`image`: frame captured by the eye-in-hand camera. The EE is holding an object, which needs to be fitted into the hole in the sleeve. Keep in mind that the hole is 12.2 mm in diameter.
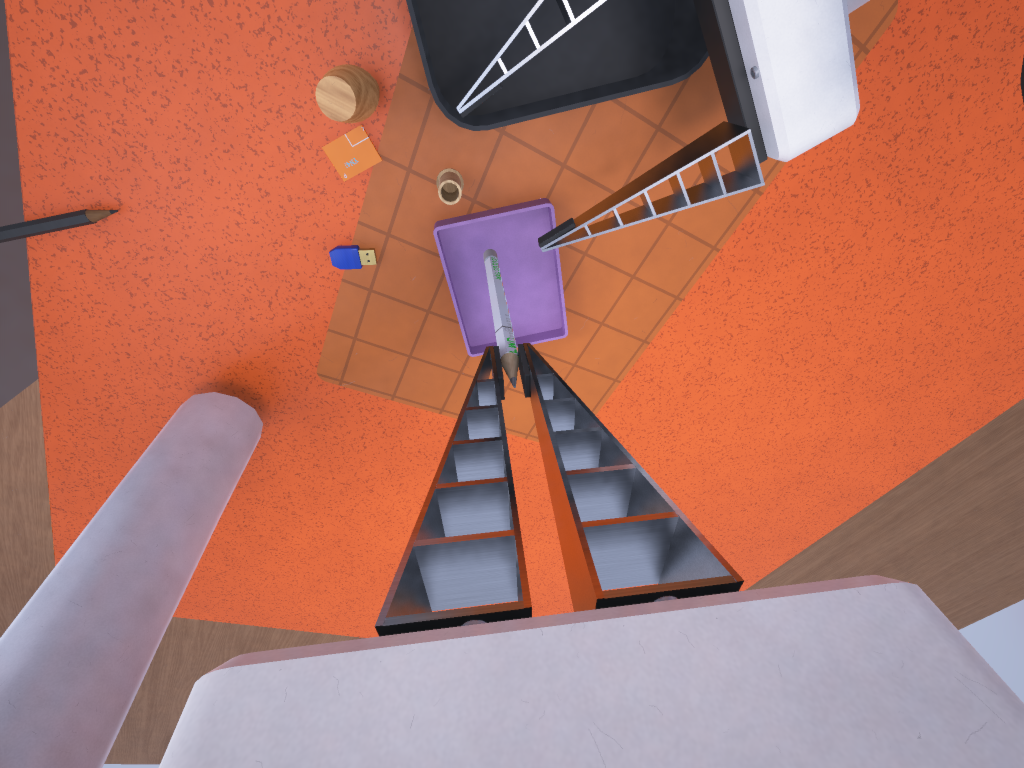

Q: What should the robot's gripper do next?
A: Shift the object 23 mm to the left and 32 mm nearer to the camera. Then push it straight in.

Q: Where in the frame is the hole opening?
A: (449, 192)

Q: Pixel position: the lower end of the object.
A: (490, 255)

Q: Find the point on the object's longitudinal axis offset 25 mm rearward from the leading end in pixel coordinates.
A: (492, 269)

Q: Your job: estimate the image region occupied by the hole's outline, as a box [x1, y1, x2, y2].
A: [440, 183, 458, 201]

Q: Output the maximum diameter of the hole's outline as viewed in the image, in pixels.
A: 19

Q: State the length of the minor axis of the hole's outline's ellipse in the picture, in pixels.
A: 18

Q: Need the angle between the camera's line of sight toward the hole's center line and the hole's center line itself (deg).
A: 13

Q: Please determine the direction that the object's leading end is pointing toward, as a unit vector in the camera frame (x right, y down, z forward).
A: [-0.10, -0.58, 0.81]

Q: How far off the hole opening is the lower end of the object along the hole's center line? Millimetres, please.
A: Unclear from nearly end-on: roughly 31 to 64 mm. A look from the side would help.

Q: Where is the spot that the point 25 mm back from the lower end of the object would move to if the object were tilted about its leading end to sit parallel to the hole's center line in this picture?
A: (492, 269)

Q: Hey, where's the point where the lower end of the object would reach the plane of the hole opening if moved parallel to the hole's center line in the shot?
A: (486, 236)

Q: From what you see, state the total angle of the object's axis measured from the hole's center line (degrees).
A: 1
